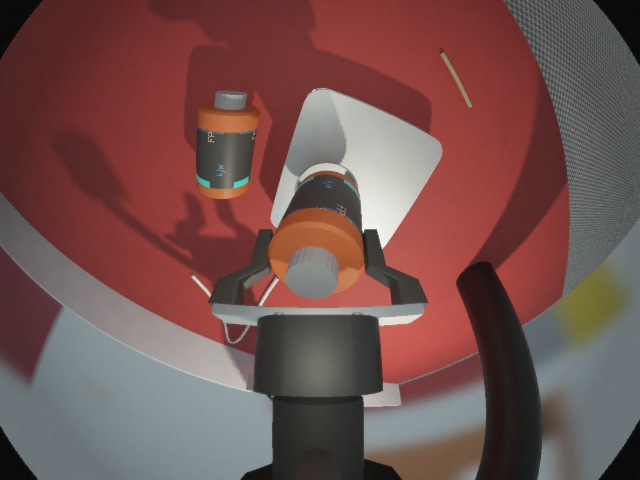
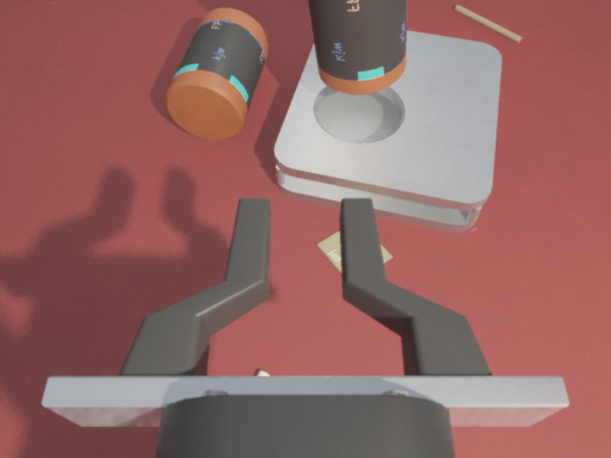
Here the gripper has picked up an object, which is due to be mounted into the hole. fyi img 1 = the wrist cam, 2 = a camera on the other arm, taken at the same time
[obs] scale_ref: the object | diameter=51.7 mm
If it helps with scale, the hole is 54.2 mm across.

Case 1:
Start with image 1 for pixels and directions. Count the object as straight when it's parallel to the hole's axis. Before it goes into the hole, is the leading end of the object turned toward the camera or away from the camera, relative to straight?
away
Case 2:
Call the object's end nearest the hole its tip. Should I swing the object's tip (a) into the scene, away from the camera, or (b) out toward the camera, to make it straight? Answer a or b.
b
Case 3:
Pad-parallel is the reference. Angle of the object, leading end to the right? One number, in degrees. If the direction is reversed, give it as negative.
7
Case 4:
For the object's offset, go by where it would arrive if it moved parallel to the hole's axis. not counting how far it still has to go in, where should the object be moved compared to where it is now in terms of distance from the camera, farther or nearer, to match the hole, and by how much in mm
farther, 6.6 mm
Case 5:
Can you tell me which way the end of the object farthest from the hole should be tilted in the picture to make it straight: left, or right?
Right
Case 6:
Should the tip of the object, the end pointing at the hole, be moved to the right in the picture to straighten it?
No
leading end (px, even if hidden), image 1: (328, 200)
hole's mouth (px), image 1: (326, 191)
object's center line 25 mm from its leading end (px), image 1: (324, 215)
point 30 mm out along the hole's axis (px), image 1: (327, 209)
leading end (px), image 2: (361, 68)
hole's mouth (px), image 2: (359, 108)
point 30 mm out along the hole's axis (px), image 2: (363, 70)
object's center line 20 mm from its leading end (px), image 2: (359, 38)
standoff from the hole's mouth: 26.1 mm
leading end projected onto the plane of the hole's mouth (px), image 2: (358, 101)
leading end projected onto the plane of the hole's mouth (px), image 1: (326, 185)
